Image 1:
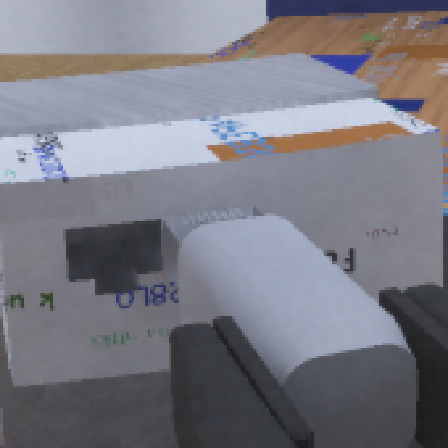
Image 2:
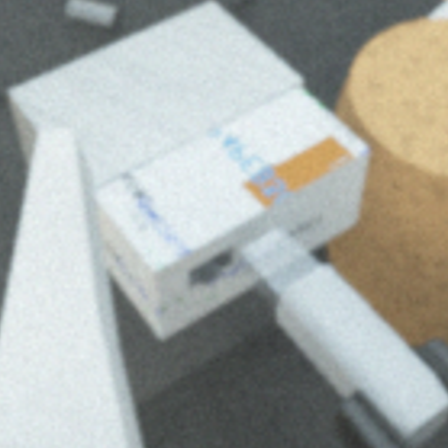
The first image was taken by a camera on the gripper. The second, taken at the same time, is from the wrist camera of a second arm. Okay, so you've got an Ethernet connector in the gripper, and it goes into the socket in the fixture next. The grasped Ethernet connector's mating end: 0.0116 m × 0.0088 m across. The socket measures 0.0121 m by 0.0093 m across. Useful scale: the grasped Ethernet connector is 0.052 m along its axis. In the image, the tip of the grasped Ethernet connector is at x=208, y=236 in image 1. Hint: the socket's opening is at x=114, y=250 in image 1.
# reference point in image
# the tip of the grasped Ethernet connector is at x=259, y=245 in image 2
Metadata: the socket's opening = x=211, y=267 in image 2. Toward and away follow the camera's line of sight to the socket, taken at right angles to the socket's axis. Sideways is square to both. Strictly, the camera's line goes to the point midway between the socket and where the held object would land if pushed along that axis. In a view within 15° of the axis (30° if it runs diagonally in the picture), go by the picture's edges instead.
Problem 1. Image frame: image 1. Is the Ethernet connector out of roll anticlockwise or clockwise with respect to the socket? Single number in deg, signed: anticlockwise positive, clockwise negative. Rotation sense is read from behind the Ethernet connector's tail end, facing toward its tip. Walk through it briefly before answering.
Across its tip, its midline runs from x=163, y=242 to x=253, y=230
Matched to the socket, that would run from x=163, y=242 to x=253, y=230
So it's rolled about 0°
Final answer: 0
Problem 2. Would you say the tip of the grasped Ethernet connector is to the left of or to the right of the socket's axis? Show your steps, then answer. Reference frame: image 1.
Tip at x=208, y=236, socket at x=114, y=250
Gap along the axis ≈ 2.1 mm
Pushed straight in, it lands at x=205, y=231
Its miss has a component of 86.7 px to the right
Scale that way ≈ 7.98 px/mm
Offset = 86.7 / 7.98 = 10.9 mm
Final answer: Right
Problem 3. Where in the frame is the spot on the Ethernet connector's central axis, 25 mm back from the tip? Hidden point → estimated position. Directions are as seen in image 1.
x=263, y=305
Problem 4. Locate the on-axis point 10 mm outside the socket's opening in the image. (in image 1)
x=127, y=276
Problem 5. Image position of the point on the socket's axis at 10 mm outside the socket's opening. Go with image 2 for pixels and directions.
x=238, y=298
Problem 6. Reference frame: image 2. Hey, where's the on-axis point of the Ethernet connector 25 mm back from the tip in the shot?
x=333, y=326
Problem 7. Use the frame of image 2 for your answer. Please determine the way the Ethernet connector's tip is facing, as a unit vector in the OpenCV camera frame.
[-0.56, -0.60, 0.57]
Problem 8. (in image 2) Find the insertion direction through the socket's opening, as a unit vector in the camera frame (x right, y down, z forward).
[-0.56, -0.60, 0.57]
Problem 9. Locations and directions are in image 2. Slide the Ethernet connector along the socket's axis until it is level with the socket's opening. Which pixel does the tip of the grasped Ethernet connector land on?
x=254, y=239
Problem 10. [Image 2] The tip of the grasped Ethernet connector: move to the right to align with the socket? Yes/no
No
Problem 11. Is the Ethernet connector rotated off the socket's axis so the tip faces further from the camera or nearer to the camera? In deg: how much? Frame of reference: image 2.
0 degrees
